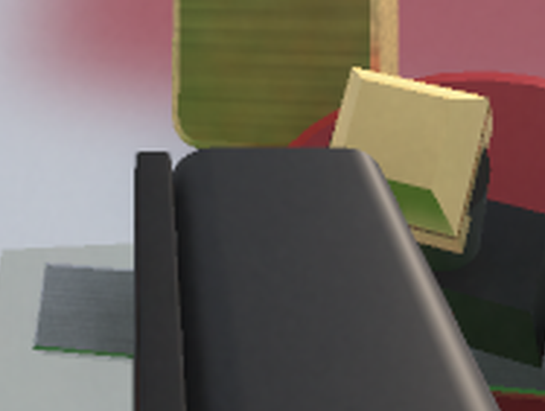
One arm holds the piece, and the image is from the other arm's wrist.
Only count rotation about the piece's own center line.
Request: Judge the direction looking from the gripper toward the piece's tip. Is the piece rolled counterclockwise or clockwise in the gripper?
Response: Counterclockwise
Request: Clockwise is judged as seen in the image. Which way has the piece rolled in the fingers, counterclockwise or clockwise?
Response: Clockwise
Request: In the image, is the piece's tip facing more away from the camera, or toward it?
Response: Toward
